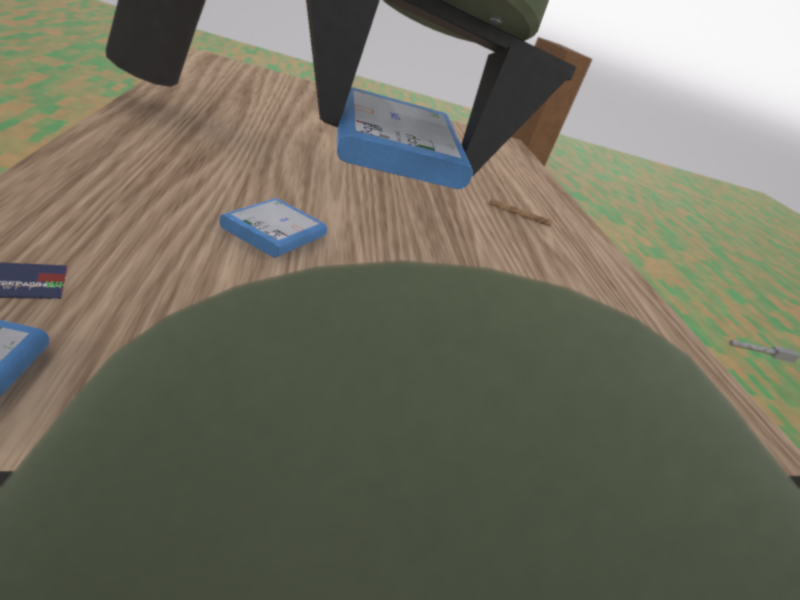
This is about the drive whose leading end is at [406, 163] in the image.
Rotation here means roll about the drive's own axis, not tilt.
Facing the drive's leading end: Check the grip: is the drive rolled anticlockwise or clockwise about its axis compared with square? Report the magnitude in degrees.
6.7° anticlockwise

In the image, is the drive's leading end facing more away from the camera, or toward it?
toward

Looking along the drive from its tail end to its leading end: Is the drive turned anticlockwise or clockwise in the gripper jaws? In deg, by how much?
6.7° clockwise

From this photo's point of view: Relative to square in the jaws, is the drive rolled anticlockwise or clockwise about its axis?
anticlockwise

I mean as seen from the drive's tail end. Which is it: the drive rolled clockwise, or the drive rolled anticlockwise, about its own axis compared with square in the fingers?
clockwise
